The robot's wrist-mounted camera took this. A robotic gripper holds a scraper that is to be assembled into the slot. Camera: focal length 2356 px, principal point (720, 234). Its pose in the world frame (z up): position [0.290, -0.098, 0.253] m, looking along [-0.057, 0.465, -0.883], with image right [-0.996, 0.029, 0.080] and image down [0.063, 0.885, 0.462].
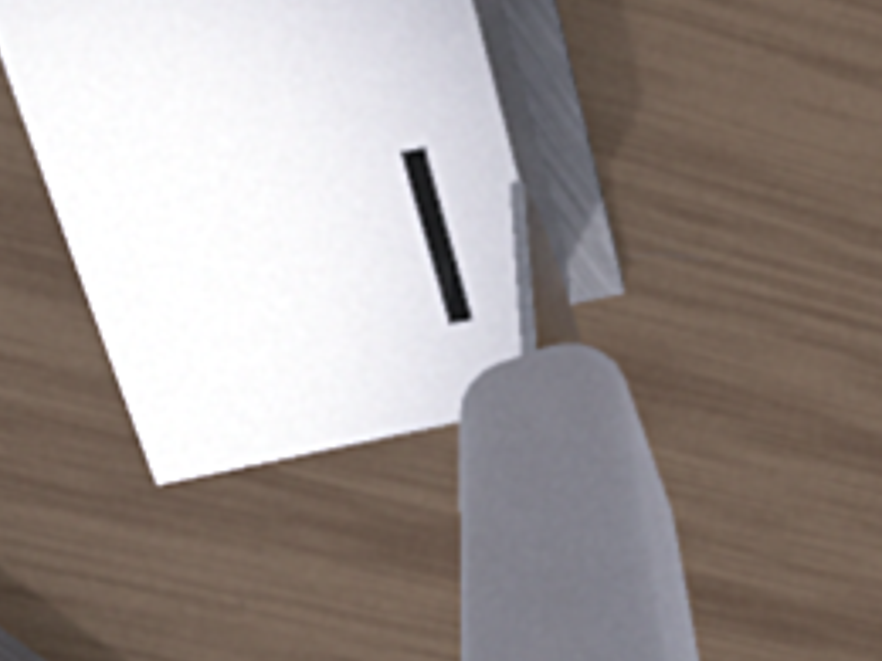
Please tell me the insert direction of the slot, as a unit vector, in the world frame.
[0.00, 0.00, -1.00]
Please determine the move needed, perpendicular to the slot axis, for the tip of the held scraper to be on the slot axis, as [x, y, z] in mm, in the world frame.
[11.3, 4.1, 0.0]
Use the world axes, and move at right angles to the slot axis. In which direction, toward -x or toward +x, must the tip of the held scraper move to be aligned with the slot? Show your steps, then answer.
Move to the right ≈ -10.9 mm, along [-1.00, 0.09, 0.00]
Move further from the camera ≈ 5.1 mm, along [0.09, 1.00, 0.00]
x: -10.9 × -1.0 + 5.1 × 0.09 = 11.4 mm
Answer: +x
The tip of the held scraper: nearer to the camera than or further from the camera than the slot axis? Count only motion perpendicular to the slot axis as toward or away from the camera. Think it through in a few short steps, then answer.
Tip at (545, 238), slot at (437, 237)
Gap along the axis ≈ 9.6 mm
Pushed straight in, it lands at (544, 195)
Its miss has a component of 43.5 px nearer to the camera
Scale that way ≈ 8.59 px/mm
Offset = 43.5 / 8.59 = 5.1 mm
Answer: Nearer
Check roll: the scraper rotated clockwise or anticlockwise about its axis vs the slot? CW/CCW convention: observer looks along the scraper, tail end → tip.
Anticlockwise
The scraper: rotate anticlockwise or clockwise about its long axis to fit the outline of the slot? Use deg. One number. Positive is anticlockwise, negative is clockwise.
-5
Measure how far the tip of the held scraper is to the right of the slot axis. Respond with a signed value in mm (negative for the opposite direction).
10.9
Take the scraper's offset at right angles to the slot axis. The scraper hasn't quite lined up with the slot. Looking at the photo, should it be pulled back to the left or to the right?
It should be pulled back to the left.
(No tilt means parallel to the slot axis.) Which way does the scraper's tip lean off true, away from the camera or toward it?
Away
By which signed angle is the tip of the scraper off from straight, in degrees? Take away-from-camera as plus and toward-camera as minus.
+5°
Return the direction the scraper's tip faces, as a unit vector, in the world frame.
[0.03, 0.09, -1.00]
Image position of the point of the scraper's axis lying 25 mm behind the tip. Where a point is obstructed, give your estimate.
(556, 343)
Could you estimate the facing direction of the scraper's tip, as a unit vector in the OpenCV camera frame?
[-0.11, -0.38, 0.92]
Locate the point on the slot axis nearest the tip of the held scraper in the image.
(434, 282)
